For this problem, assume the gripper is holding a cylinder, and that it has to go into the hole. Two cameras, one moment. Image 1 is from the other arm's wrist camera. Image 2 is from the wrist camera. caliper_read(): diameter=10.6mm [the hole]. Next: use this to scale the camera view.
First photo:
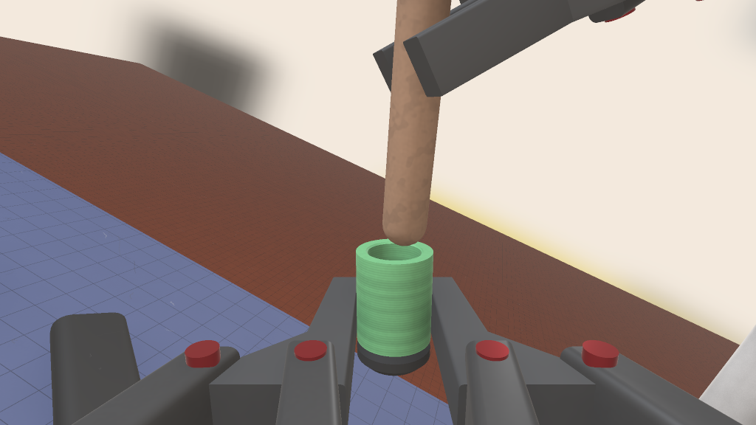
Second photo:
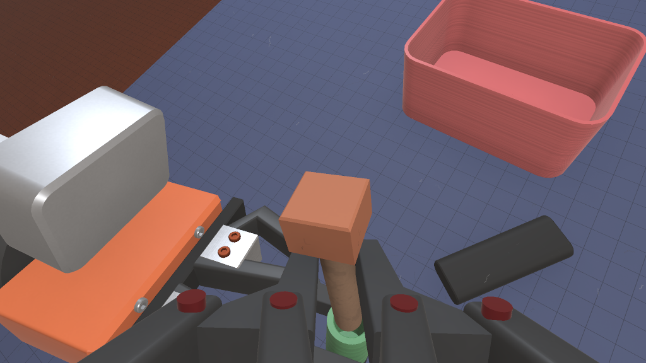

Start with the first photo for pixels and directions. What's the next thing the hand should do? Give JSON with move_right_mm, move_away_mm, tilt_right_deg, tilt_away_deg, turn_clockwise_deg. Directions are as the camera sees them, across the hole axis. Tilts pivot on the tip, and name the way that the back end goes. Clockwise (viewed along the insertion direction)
{"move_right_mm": -1.6, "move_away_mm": -0.1, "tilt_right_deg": -4, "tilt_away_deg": 8, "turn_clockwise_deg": 0}
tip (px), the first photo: (402, 243)
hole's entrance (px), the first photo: (394, 250)
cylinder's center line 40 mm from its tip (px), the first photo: (422, 19)
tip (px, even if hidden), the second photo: (349, 322)
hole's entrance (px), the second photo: (350, 320)
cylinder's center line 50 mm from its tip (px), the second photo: (328, 215)
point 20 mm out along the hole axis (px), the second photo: (355, 285)
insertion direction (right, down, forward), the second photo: [-0.01, 0.75, 0.66]
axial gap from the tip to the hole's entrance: 1 mm
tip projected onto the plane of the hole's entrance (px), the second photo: (349, 325)
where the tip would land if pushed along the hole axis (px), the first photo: (402, 250)
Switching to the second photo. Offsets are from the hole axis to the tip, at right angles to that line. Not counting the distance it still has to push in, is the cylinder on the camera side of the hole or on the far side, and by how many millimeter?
On the camera side, 2 mm.
